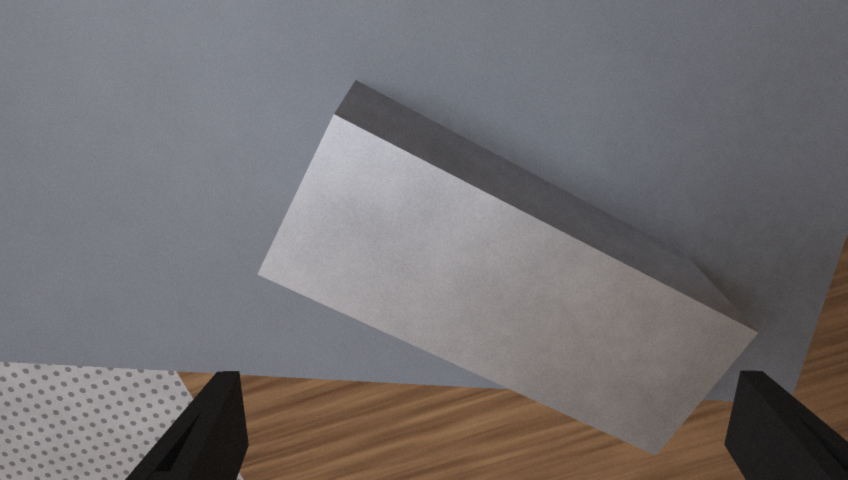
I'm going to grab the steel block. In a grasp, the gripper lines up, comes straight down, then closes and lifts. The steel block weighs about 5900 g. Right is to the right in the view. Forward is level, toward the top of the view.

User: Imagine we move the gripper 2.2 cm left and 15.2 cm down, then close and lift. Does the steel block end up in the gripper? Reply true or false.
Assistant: false

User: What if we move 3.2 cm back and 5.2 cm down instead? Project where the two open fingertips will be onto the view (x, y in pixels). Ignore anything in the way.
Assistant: (311, 386) and (615, 385)

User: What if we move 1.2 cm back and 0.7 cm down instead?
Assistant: (262, 440) and (700, 440)
